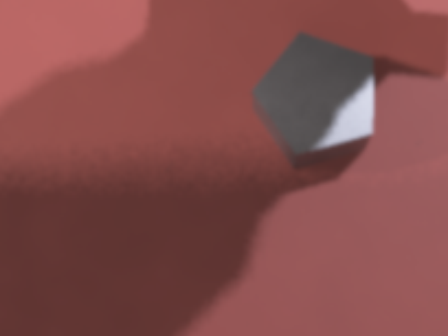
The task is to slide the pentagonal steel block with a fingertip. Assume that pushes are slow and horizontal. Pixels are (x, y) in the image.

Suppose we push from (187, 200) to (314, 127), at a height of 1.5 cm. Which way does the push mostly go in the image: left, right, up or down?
right

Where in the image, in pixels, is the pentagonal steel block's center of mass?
(316, 103)

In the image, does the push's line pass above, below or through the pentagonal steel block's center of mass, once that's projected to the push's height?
Below it

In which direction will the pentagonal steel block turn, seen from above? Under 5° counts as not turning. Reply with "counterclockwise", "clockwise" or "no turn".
counterclockwise
